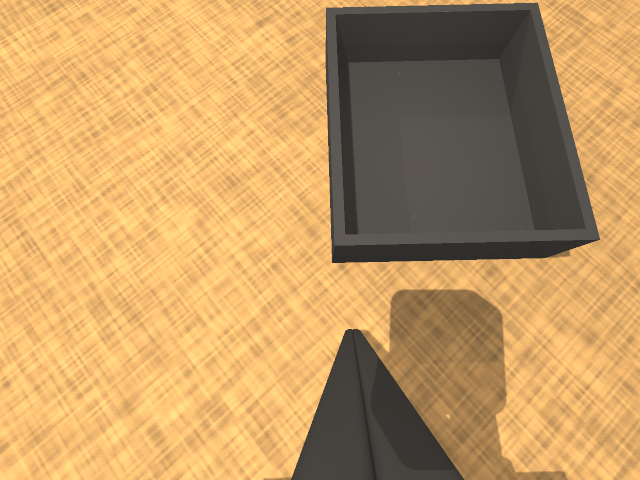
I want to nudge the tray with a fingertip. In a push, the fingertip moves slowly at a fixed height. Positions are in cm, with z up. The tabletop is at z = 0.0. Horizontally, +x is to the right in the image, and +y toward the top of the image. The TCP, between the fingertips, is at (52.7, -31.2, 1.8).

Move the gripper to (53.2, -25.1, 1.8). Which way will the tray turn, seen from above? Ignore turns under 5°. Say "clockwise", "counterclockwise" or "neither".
clockwise

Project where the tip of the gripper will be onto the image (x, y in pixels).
(360, 179)

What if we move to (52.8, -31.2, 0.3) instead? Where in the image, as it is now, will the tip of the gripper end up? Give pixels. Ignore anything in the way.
(350, 332)
